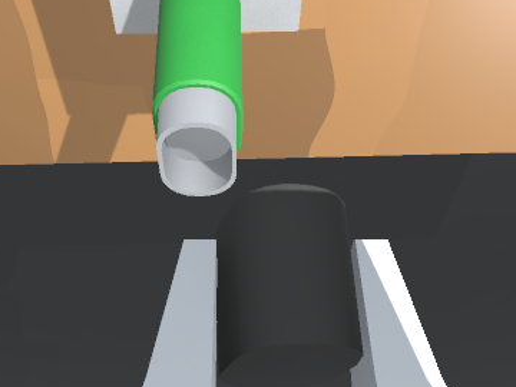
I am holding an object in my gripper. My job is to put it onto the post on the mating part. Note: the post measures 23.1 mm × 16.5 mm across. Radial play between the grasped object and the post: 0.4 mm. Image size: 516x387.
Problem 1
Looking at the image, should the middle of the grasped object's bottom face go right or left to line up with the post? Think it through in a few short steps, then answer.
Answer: Leading end at [277, 223], post at [197, 162]
Gap along the axis ≈ 23.3 mm
Pushed straight on, it lands at [272, 126]
Its miss has a component of 75.1 px right
Scale that way ≈ 4.93 px/mm
Offset = 75.1 / 4.93 = 15.2 mm
Answer: left
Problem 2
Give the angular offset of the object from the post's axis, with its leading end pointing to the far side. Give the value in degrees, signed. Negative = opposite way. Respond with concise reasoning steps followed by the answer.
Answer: Leading end at [277, 223]
20 mm back along its center line: [285, 330]
If it were straight, that would be at [282, 324]
The difference has a component of 6.2 px to the far side
At about 2.68 px/mm, that's 6.2 / 2.68 = 2.3 mm
Its tail end leans asin(2.3 / 20) = 7° that way, so its leading end points to the near side
Answer: -7
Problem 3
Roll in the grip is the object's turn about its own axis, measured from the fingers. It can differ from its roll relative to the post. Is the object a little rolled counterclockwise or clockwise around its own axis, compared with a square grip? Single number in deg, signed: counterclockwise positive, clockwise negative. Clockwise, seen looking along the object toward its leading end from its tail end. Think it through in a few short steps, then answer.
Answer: Across its leading end, its midline runs from [222, 217] to [329, 229]
Square in the fingers, that would run from [220, 226] to [334, 221]
So it's rolled about 17° clockwise
Answer: -17
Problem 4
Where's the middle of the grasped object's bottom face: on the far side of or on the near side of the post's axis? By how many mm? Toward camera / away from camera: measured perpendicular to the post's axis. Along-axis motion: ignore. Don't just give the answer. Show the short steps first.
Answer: Leading end at [277, 223], post at [197, 162]
Gap along the axis ≈ 23.3 mm
Pushed straight on, it lands at [272, 126]
Its miss has a component of 34.4 px to the near side
Scale that way ≈ 3.4 px/mm
Offset = 34.4 / 3.4 = 10.1 mm
Answer: near side, 10.1 mm
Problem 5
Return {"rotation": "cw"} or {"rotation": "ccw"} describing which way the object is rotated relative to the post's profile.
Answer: {"rotation": "cw"}
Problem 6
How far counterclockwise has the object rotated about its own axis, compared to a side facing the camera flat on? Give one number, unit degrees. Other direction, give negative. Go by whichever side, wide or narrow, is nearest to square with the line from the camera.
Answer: -23
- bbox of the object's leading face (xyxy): [214, 182, 344, 257]
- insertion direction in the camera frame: [0.00, -0.88, 0.48]
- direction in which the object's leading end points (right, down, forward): [-0.03, -0.92, 0.38]
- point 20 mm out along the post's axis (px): [195, 241]
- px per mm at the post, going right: 4.8
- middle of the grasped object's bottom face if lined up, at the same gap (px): [195, 255]
